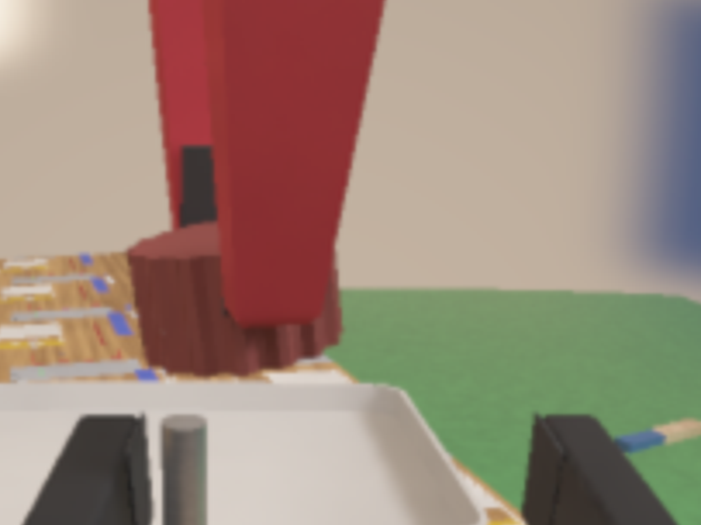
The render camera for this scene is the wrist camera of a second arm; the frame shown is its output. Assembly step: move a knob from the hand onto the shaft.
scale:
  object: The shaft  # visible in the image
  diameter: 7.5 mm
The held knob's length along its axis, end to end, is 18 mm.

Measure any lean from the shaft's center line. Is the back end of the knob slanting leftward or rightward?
It slants leftward.
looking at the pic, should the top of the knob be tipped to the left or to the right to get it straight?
right
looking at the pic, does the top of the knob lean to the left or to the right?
left
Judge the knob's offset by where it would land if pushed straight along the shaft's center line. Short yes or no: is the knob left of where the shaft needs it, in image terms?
No
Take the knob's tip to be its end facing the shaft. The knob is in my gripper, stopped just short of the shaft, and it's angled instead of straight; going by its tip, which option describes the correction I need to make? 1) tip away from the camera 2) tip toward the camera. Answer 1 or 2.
2
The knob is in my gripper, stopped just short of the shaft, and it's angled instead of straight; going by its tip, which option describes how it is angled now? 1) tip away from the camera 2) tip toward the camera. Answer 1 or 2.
1
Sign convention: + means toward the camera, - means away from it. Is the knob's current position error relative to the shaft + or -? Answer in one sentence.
The error is -.
